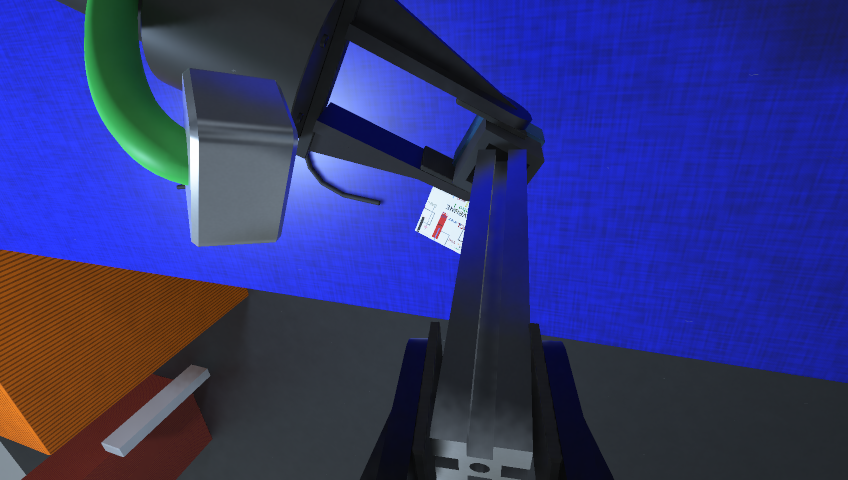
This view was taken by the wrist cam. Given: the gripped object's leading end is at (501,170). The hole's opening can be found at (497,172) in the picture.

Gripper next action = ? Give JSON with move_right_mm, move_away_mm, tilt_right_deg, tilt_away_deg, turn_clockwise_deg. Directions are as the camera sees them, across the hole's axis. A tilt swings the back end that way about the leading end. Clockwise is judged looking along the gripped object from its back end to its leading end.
{"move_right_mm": -1.8, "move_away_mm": 2.6, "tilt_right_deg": 2, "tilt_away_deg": -4, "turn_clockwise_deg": 30}
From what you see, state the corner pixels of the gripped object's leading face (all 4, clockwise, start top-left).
(478,149), (526,149), (523,190), (478,189)
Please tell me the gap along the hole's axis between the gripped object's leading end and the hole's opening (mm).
3 mm
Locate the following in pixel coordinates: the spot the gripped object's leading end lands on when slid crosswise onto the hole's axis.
(497,175)
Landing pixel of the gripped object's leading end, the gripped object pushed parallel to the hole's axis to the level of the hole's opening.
(501,167)
